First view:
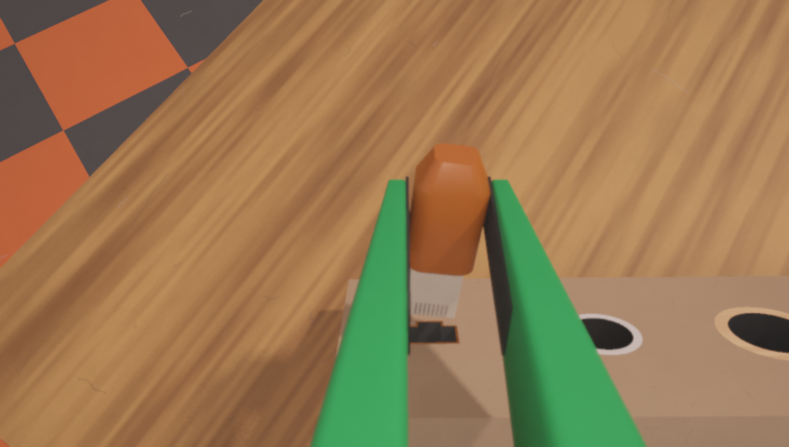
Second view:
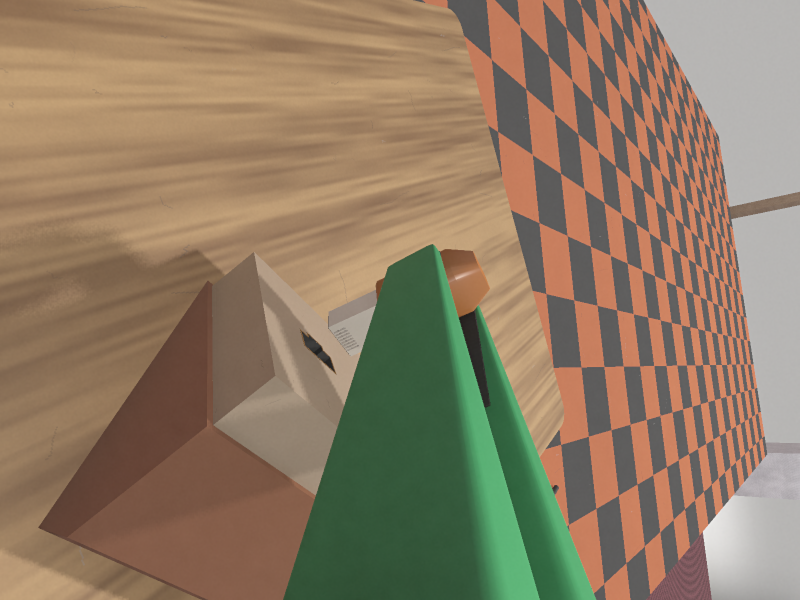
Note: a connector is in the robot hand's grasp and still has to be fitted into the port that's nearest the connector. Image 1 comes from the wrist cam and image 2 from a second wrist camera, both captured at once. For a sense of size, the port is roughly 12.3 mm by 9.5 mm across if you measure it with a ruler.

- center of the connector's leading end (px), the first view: (429, 307)
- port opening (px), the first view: (430, 334)
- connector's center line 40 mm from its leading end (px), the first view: (456, 158)
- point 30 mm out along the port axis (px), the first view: (430, 216)
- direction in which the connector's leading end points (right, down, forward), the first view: [-0.11, 0.81, 0.57]
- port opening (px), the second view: (318, 351)
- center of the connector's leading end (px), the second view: (339, 334)
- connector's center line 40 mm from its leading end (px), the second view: (477, 271)
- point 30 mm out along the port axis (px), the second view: (406, 282)
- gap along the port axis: 7.4 mm
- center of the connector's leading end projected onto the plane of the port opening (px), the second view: (317, 351)
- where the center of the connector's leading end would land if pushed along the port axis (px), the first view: (429, 334)
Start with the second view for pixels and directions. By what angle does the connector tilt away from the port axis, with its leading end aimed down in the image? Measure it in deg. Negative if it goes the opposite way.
-13.2
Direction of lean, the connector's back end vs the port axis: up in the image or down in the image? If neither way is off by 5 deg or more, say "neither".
down
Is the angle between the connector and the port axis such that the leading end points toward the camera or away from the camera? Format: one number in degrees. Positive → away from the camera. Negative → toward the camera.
8.2
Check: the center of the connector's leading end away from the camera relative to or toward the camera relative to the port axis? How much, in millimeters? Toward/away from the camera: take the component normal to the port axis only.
toward, 0.1 mm
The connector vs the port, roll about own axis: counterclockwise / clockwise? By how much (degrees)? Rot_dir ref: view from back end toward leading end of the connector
0.0 deg
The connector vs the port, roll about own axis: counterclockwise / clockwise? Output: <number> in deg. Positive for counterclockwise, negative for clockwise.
0.0
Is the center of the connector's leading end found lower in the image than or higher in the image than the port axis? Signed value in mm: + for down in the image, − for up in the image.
-0.2
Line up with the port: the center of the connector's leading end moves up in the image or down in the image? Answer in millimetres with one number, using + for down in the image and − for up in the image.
0.2
